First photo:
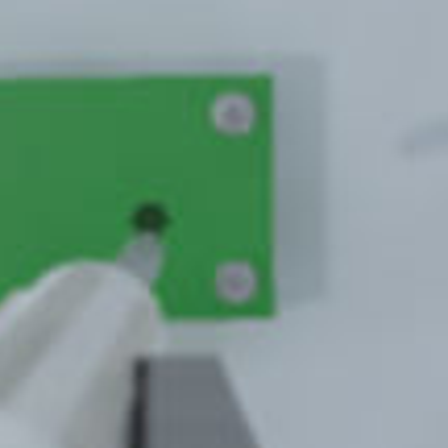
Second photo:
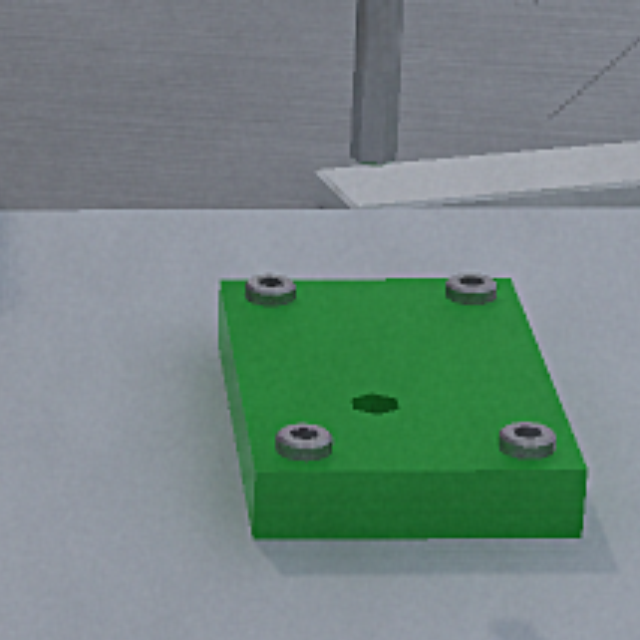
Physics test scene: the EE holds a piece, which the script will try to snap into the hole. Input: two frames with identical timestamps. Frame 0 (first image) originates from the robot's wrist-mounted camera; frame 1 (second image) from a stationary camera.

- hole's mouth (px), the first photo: (150, 220)
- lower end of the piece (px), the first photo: (147, 250)
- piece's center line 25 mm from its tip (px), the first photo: (133, 271)
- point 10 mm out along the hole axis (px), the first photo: (149, 226)
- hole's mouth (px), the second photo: (375, 404)
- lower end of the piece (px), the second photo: (373, 160)
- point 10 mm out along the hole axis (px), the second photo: (379, 316)
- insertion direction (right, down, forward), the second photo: [-0.01, 0.87, 0.48]
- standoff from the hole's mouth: 27.3 mm
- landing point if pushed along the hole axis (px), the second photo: (360, 404)
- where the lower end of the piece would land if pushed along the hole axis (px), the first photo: (151, 231)
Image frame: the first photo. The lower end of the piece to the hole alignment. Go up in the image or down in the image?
up
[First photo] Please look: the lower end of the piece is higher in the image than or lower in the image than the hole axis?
lower
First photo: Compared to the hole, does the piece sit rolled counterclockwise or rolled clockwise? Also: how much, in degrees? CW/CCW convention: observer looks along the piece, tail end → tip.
Can't tell exactly from this view: somewhere between 9° counterclockwise and 37° counterclockwise. A closer look or another angle would help.
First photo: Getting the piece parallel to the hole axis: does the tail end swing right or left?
right
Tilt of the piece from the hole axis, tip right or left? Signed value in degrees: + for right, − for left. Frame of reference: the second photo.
0
